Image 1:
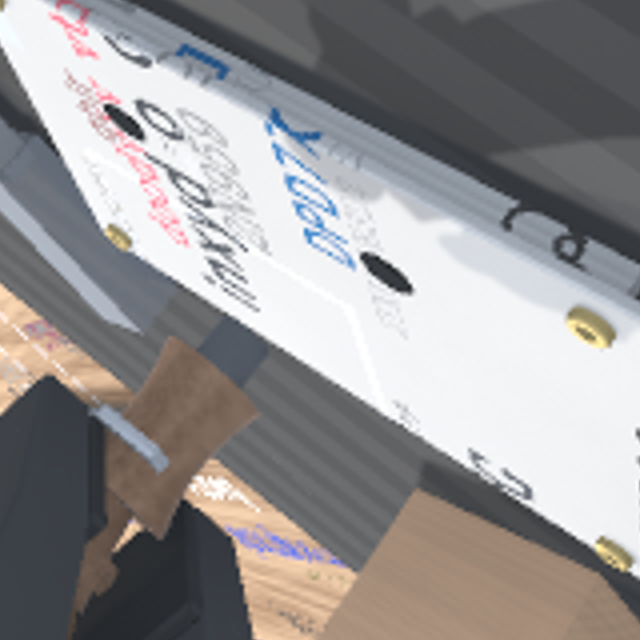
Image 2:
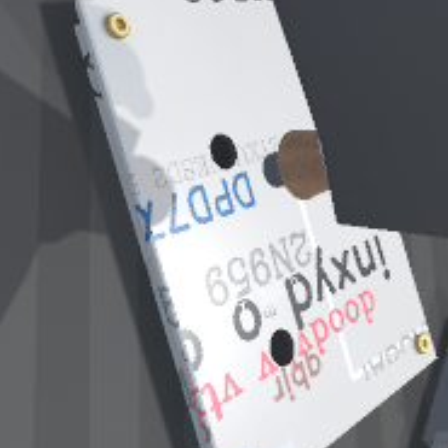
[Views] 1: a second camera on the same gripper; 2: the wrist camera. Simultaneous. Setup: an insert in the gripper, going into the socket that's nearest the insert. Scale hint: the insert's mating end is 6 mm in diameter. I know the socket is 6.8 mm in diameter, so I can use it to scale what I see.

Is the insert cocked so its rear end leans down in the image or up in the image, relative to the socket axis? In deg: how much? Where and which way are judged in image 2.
down, 3 deg

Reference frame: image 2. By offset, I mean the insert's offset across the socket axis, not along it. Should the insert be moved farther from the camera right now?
Yes

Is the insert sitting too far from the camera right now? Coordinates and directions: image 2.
No
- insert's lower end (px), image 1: (247, 333)
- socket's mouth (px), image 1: (386, 273)
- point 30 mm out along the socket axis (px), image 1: (221, 505)
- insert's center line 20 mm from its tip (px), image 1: (122, 490)
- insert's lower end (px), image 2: (273, 170)
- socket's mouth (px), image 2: (223, 151)
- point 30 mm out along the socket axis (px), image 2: (352, 110)
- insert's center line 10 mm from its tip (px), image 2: (321, 160)
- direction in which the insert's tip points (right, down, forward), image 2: [-0.85, 0.19, 0.49]
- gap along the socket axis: 15.4 mm
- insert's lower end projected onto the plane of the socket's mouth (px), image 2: (208, 189)
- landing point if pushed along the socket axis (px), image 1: (332, 219)
